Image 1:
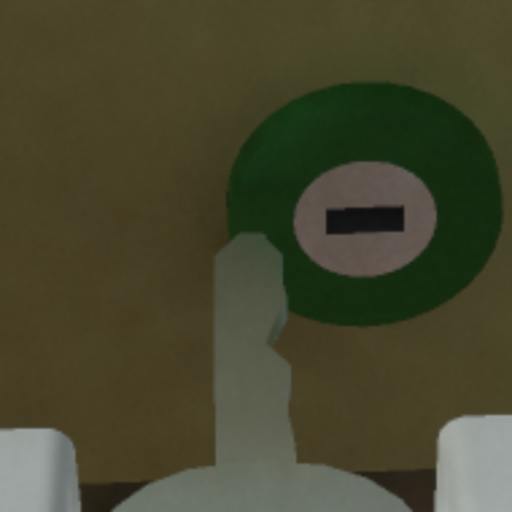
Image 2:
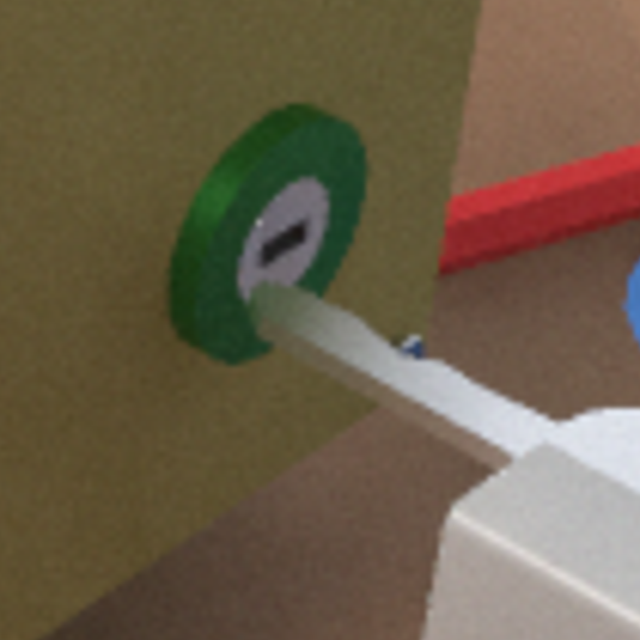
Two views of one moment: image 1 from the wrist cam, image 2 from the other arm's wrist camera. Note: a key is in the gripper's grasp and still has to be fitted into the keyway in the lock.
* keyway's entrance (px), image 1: [365, 219]
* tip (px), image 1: [250, 243]
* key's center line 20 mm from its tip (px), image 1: [255, 403]
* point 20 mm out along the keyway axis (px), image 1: [379, 373]
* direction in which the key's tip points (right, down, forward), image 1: [-0.01, -0.68, 0.74]
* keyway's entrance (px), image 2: [283, 242]
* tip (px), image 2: [255, 295]
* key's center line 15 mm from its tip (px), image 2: [400, 376]
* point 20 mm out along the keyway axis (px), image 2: [473, 344]
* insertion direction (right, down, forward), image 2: [-0.72, -0.41, 0.56]
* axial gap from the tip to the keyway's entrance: 4.6 mm
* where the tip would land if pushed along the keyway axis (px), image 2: [212, 272]
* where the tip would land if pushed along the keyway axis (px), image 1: [249, 211]

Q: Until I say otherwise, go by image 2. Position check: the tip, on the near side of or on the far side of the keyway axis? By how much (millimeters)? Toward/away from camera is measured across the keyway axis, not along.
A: 8.4 mm to the near side

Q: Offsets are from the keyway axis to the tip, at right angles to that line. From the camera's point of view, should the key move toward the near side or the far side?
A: Toward the far side.

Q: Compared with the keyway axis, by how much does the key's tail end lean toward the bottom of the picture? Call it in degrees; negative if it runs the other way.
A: 0

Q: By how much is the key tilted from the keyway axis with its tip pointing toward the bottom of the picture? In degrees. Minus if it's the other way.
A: 0

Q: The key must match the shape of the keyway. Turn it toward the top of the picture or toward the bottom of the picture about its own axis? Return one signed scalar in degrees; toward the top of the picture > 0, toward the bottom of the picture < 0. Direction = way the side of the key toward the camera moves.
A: -1
